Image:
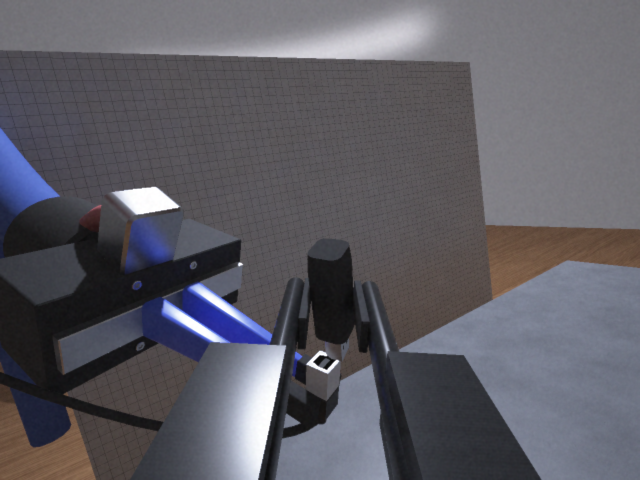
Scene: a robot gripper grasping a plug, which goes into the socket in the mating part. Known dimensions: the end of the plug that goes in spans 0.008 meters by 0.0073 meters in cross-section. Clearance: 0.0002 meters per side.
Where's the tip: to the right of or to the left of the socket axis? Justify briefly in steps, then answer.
Tip at [337, 352], socket at [323, 361]
Gap along the axis ≈ 6.1 mm
Pushed straight in, it lands at [336, 365]
Its miss has a component of 12.6 px to the right
Scale that way ≈ 2.46 px/mm
Offset = 12.6 / 2.46 = 5.1 mm
Answer: right
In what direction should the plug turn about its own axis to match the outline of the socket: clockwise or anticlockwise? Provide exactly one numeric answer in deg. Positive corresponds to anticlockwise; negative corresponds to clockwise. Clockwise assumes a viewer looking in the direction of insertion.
-7
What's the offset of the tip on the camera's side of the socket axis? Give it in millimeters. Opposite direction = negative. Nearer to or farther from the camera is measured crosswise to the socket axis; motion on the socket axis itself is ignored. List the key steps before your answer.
Tip at [337, 352], socket at [323, 361]
Gap along the axis ≈ 6.1 mm
Pushed straight in, it lands at [336, 365]
Its miss has a component of 2.5 px nearer to the camera
Scale that way ≈ 1.59 px/mm
Offset = 2.5 / 1.59 = 1.6 mm
Answer: 1.6
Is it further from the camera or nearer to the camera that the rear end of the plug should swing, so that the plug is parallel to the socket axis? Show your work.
If it were straight, the plug would be seen about 54° from end-on
It's seen about 42° from end-on
Its rear end leans 54 - 42 = 12° nearer to the camera, so its tip points further from the camera
Answer: further
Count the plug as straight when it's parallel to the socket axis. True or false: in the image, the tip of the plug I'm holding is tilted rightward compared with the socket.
True
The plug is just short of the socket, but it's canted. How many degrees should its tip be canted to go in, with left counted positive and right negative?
+6°
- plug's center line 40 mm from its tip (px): [330, 269]
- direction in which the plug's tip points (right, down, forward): [0.08, 0.88, 0.47]
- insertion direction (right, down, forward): [-0.04, 0.96, 0.28]
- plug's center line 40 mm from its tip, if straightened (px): [343, 258]
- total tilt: 14 degrees
